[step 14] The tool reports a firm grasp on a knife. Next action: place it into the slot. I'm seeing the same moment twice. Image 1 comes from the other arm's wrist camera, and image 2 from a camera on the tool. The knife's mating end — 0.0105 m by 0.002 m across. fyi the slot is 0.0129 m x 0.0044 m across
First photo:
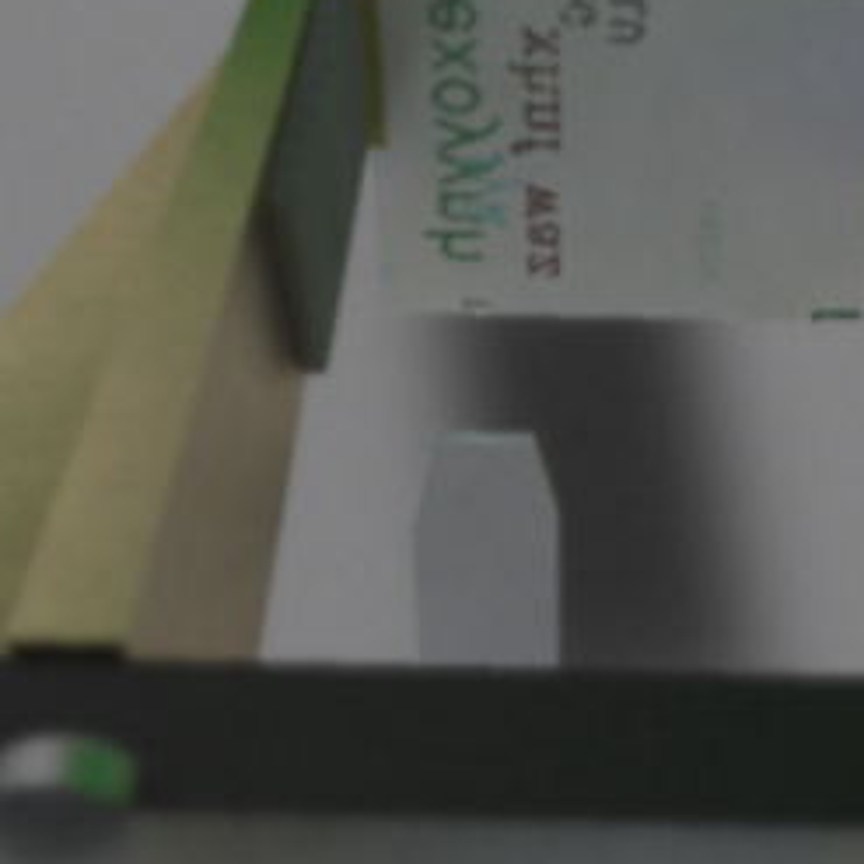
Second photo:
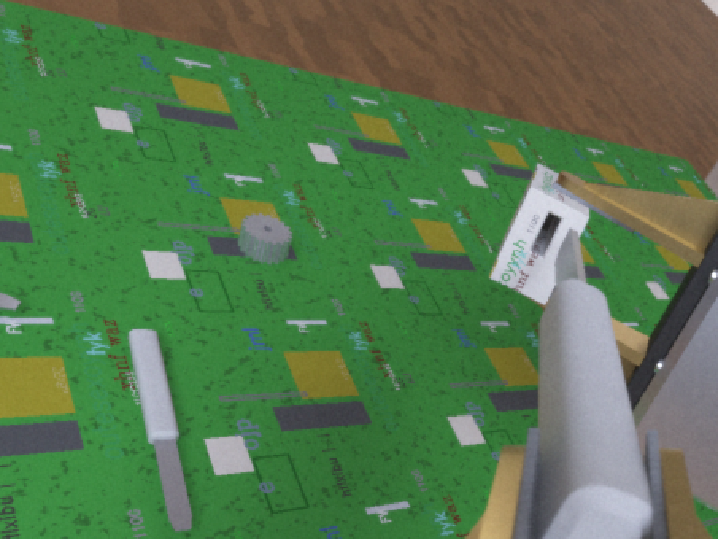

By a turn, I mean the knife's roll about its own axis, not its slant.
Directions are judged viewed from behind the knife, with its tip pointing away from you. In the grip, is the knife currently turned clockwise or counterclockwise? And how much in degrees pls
Clockwise, 26 degrees
